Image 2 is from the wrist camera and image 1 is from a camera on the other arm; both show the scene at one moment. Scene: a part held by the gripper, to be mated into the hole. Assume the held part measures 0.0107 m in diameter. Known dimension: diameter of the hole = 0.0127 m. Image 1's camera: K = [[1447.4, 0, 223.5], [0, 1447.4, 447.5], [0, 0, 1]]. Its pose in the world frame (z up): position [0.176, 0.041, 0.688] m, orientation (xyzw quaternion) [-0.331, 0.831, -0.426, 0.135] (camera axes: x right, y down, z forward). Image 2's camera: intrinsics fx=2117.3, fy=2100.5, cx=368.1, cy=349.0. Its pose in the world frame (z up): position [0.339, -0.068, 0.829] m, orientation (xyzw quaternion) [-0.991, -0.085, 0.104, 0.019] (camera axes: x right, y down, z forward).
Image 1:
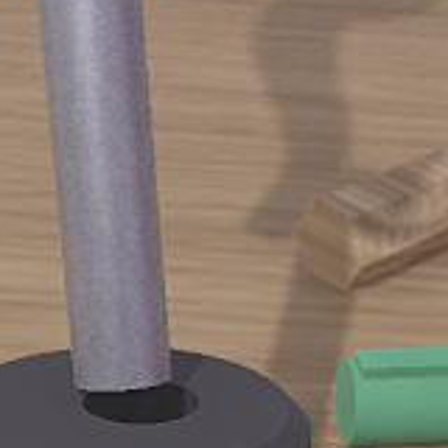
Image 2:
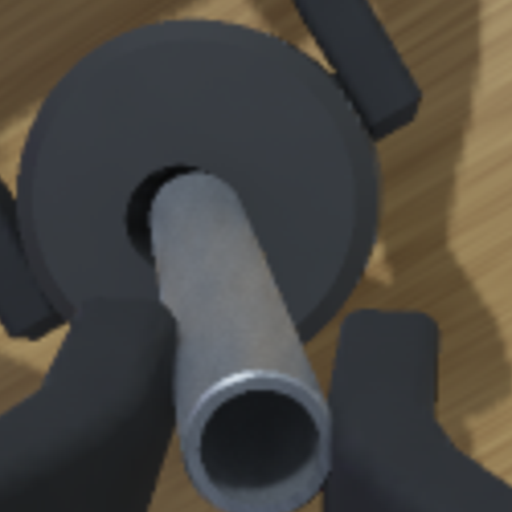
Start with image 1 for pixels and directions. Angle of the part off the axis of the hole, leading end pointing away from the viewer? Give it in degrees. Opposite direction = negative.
-10

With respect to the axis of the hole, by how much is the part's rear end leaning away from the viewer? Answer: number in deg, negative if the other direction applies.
10

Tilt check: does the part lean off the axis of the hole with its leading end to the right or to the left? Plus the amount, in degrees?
4° right

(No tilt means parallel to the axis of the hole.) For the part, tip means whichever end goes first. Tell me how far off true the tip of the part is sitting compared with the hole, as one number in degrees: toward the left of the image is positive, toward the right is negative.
-4°

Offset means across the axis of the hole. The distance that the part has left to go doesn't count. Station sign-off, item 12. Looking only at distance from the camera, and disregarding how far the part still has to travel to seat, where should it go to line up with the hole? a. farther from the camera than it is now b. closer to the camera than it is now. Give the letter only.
b
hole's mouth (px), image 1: (141, 401)
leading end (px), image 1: (123, 380)
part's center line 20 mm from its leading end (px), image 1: (107, 195)
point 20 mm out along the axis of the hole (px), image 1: (140, 222)
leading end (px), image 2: (196, 219)
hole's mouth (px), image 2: (180, 220)
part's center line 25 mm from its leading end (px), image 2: (207, 256)
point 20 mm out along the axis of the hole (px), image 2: (154, 230)
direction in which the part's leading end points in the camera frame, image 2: [-0.12, -0.22, 0.97]
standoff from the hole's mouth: 2.0 mm
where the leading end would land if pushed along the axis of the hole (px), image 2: (199, 218)
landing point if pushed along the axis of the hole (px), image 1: (123, 397)
